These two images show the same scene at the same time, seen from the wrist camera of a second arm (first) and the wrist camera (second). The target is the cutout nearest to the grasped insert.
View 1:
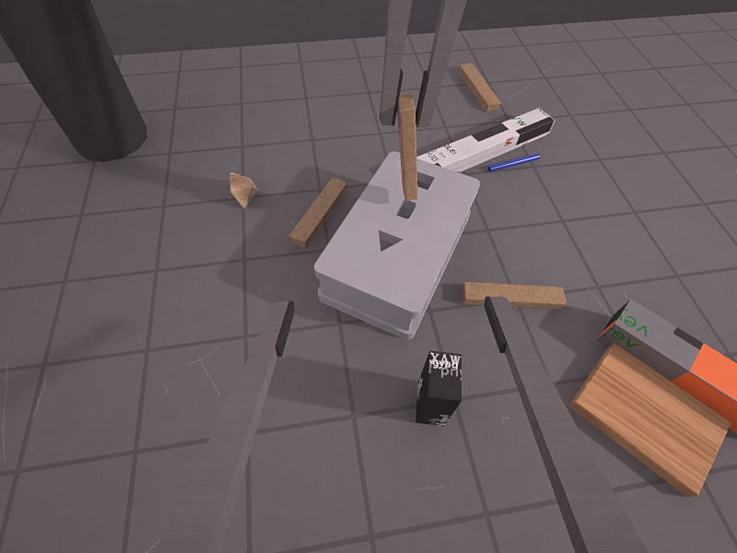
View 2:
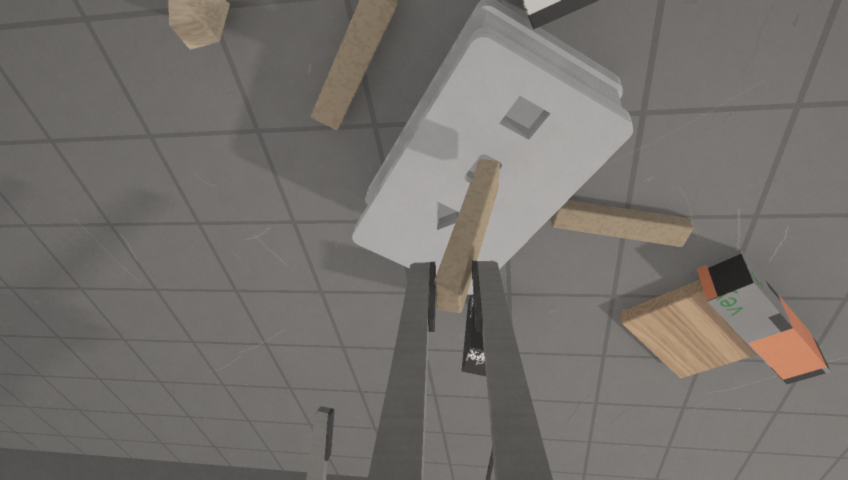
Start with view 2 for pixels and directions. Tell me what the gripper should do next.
Swing the grasped insert's rear end 8.2 degrees right, pivoting on its tip. Roll it 31.5 degrees clockwise, as seen from its rear end. Shift the grasped insert 2.4 mm left and 5.3 mm farther from the camera. Then push it straight in.

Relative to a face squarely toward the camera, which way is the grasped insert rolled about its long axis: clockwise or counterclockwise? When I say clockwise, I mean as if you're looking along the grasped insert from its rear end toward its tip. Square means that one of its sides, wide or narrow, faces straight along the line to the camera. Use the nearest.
counterclockwise
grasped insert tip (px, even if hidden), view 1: [410, 193]
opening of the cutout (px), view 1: [405, 208]
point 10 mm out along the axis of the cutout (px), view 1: [407, 197]
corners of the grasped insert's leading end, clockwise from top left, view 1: [403, 187], [413, 186], [416, 199], [406, 200]
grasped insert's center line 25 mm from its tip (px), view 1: [408, 161]
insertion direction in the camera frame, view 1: [-0.02, 0.53, 0.85]
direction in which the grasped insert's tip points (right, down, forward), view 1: [0.13, 0.54, 0.83]
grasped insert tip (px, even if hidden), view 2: [489, 173]
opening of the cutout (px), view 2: [482, 171]
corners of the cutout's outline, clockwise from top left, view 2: [482, 152], [504, 164], [483, 190], [462, 179]
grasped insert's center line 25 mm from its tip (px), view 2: [475, 215]
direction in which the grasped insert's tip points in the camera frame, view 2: [0.27, -0.65, 0.71]
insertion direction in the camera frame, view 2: [0.13, -0.68, 0.72]
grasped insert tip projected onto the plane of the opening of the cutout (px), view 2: [489, 161]
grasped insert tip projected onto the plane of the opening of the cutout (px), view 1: [408, 202]
